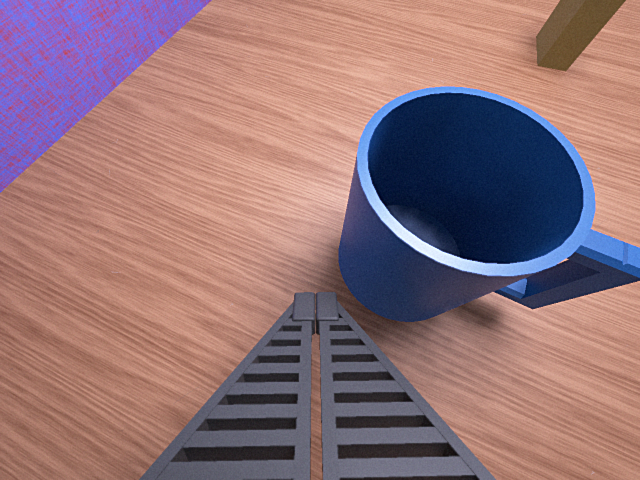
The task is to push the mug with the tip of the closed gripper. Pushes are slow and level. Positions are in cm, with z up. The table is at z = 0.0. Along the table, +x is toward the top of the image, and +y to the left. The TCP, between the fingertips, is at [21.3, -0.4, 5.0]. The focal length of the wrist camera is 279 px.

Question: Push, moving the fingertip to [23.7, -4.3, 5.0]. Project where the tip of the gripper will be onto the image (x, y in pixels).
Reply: [407, 245]

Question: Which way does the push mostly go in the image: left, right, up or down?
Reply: right

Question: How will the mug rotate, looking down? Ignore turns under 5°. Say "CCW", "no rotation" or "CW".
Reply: no rotation

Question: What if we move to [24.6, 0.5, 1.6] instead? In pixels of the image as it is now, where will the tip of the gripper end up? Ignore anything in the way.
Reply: [298, 254]

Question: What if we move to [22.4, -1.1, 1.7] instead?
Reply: [328, 293]

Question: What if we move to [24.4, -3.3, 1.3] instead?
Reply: [367, 258]

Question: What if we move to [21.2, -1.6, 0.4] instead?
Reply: [337, 319]
